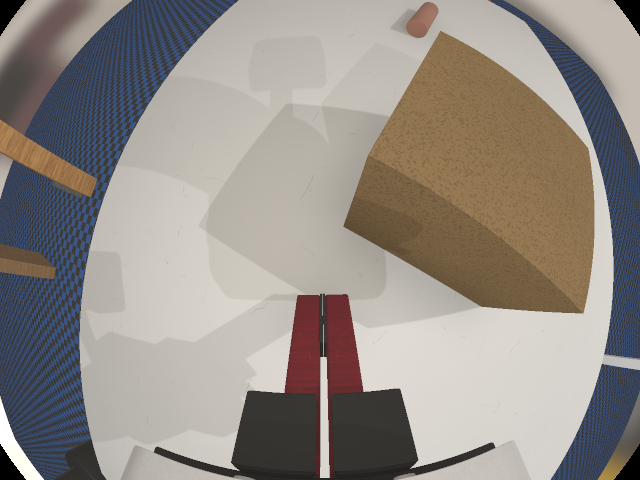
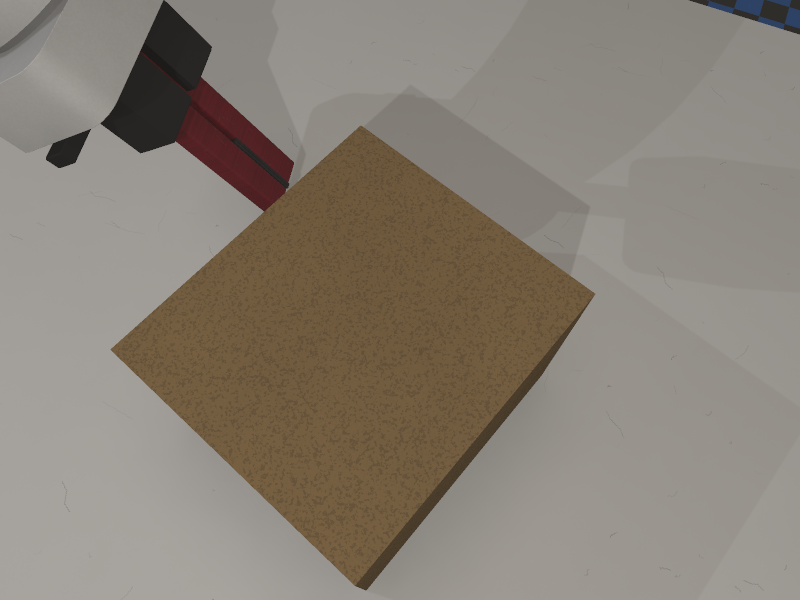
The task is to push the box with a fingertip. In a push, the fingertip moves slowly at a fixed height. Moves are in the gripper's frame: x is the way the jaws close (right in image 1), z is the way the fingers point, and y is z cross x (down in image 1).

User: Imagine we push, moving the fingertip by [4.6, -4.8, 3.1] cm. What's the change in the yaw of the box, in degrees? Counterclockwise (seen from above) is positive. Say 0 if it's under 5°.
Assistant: -14
